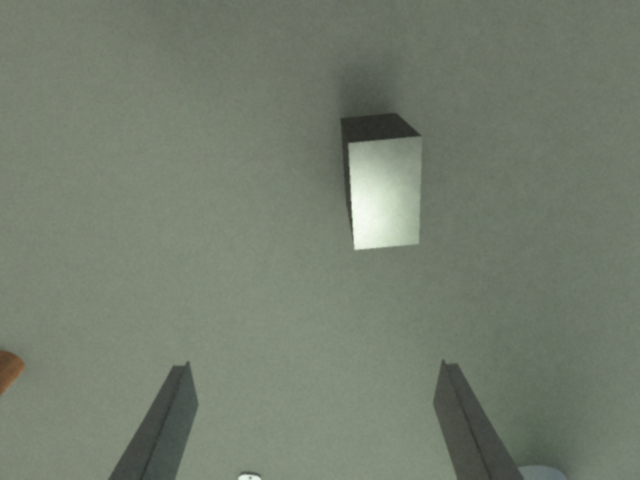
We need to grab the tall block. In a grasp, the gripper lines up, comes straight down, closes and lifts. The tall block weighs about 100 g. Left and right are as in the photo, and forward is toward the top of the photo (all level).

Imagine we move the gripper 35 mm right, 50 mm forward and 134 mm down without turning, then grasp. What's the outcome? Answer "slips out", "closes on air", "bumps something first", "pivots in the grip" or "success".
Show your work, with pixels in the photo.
Open fingertips: (315, 116) and (444, 116)
Their height above the table: 25 mm
Way in: clear.
The fingers overlap it by 38 mm from their tips.
Width at the pads: 33 mm
Once gripped, the pads press on it head-on.
Weight: about 100 g
Center of mass: (376, 176), 27 mm horizontally from the middle of where it's gripped
The pads can hold that.
Answer: success
